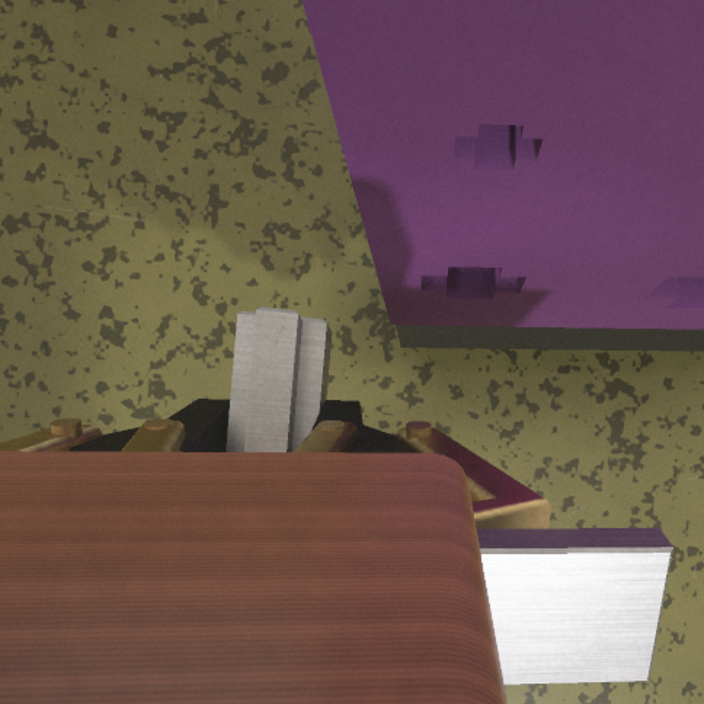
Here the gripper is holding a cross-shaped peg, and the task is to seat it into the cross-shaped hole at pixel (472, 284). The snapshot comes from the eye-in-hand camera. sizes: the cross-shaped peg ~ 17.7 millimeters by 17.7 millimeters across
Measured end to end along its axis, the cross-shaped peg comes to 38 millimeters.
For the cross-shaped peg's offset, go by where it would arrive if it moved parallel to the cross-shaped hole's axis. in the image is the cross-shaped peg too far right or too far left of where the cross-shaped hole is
too far left

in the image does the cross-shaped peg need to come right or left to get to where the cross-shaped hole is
right

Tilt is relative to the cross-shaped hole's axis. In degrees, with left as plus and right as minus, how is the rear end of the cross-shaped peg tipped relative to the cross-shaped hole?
+5°

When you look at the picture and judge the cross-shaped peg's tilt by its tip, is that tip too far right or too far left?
The tip is too far right.

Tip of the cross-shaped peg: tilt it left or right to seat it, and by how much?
Left by 5°

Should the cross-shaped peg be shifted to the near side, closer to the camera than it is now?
Yes

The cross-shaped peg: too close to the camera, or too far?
Too far
